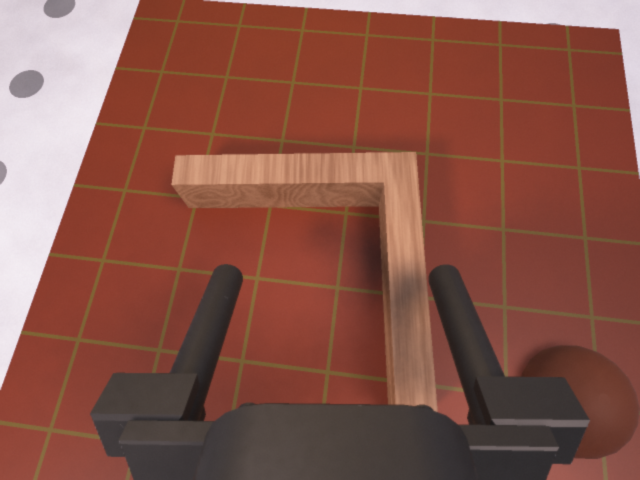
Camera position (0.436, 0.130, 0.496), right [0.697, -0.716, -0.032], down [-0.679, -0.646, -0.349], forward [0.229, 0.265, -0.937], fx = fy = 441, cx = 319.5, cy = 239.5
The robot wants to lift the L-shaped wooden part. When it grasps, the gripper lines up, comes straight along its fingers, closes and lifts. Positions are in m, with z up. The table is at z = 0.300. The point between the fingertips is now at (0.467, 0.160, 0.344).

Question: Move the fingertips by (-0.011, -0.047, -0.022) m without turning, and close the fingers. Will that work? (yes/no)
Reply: yes
